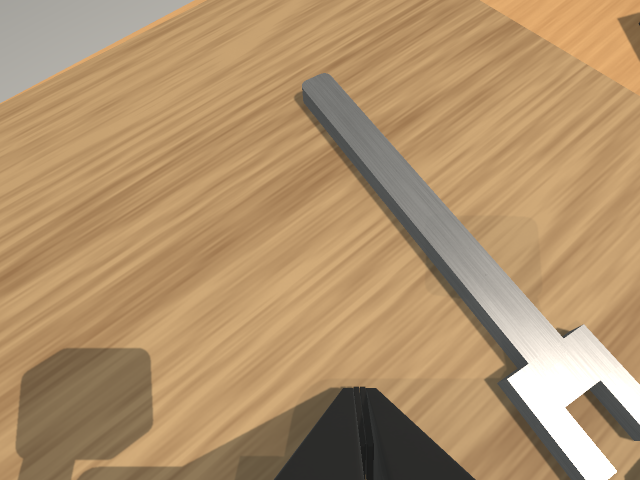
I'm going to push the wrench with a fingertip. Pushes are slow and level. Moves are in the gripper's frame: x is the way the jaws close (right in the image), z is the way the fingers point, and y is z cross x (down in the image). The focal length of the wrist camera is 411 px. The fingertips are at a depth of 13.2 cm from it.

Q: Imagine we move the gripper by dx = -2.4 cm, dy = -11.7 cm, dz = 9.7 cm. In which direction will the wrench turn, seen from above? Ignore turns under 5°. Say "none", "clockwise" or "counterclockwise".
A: none

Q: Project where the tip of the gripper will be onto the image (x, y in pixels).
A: (298, 69)
